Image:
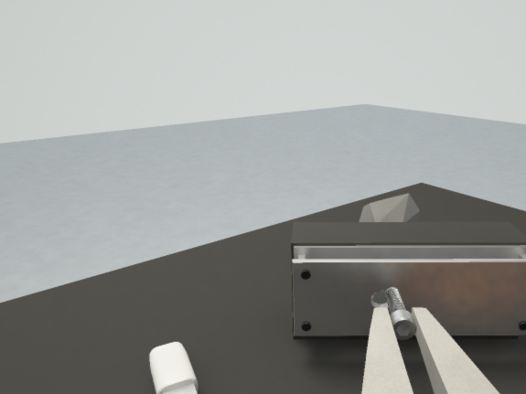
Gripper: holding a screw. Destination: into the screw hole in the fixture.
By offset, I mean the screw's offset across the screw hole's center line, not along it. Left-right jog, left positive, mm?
4.8 mm

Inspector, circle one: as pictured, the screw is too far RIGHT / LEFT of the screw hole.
Right

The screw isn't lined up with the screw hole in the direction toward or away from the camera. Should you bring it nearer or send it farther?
Farther

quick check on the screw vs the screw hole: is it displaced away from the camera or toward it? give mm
toward the camera, 6.0 mm

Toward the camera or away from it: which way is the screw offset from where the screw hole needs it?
Toward
